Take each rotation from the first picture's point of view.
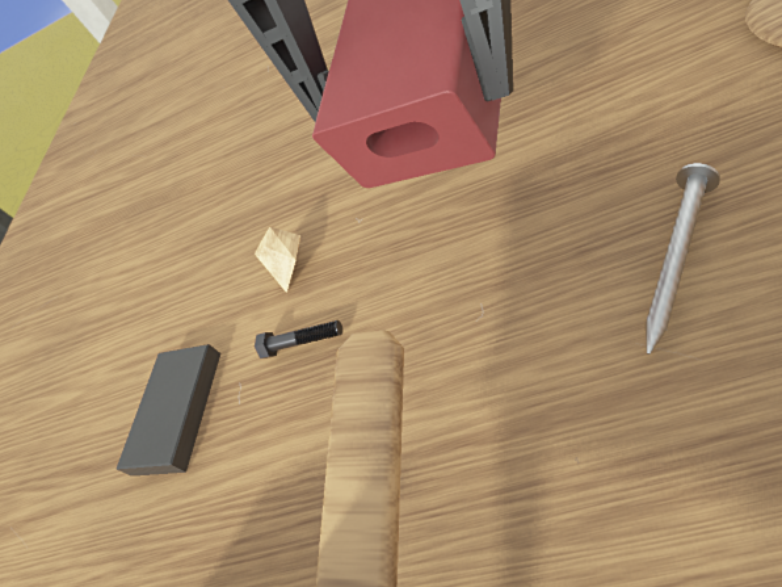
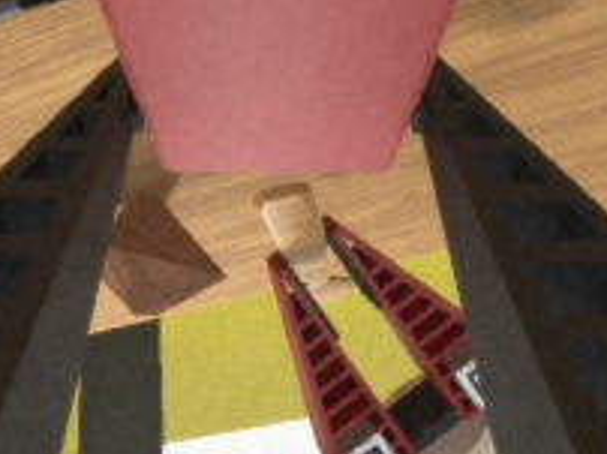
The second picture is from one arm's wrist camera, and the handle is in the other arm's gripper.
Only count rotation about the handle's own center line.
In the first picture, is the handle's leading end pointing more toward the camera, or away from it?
away
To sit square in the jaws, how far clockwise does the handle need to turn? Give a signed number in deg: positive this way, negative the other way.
+23.2
